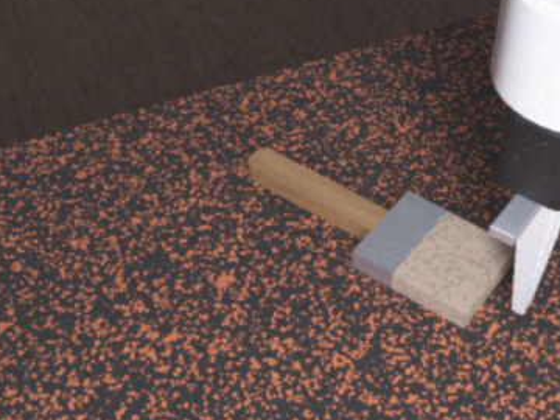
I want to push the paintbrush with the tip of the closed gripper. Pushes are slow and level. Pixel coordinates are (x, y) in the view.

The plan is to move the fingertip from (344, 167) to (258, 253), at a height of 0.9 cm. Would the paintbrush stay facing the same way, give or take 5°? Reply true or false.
false
